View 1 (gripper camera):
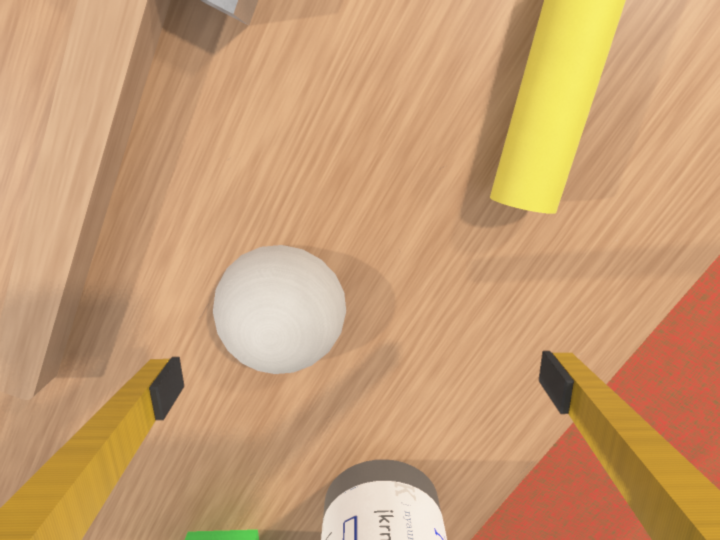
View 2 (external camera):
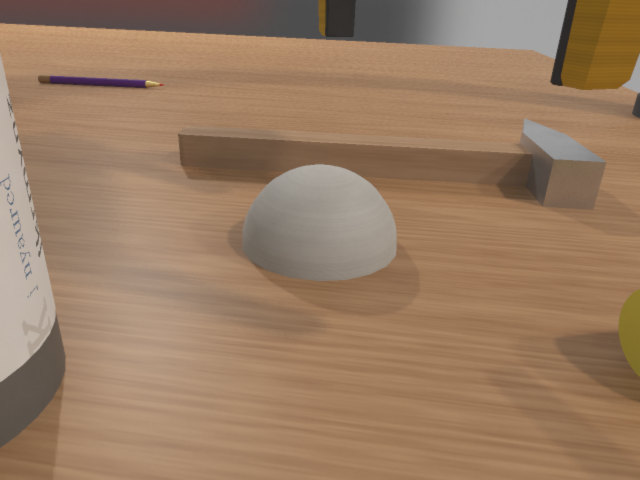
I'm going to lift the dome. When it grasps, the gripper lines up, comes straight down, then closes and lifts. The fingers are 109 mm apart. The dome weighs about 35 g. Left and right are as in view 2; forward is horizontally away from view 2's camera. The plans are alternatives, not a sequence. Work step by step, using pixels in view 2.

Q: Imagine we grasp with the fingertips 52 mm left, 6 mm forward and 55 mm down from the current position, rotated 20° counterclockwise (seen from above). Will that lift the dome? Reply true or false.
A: Open fingertips: (168, 177) and (360, 282)
Their height above the table: 19 mm
Way in: clear.
Between the pads: nothing. They close 6 mm to the side of it.
Answer: false

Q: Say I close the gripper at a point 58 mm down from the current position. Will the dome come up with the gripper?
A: Open fingertips: (333, 185) and (511, 330)
Their height above the table: 16 mm
Way in: a finger hits the dome at (322, 171).
Answer: No
